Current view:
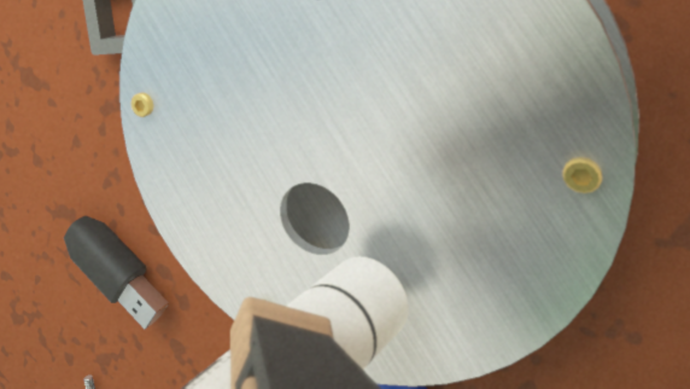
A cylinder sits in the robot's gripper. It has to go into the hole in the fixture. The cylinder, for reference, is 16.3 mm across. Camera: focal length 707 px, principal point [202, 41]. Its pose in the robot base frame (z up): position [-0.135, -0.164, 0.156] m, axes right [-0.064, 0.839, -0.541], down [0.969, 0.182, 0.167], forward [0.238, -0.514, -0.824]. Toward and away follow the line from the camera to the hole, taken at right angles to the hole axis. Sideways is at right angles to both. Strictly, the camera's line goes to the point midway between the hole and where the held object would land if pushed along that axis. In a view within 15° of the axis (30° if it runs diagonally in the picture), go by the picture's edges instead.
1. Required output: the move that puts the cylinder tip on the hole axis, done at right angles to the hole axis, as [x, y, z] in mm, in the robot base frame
[-7.5, -16.9, 0.0]
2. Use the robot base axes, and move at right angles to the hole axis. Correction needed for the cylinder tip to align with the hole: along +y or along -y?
-y
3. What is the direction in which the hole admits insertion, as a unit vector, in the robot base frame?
[0.00, 0.00, -1.00]
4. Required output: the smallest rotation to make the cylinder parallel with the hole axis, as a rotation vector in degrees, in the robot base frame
[-7, 0, 0]
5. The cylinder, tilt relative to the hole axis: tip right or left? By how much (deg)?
right, 6°
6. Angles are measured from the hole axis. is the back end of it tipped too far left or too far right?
left
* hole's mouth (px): [313, 218]
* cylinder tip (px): [369, 297]
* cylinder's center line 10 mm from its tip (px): [344, 319]
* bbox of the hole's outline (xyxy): [279, 182, 349, 255]
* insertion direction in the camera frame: [0.54, -0.17, 0.82]
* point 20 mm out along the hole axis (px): [271, 257]
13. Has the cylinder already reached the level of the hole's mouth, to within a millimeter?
no
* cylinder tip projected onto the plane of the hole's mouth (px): [384, 276]
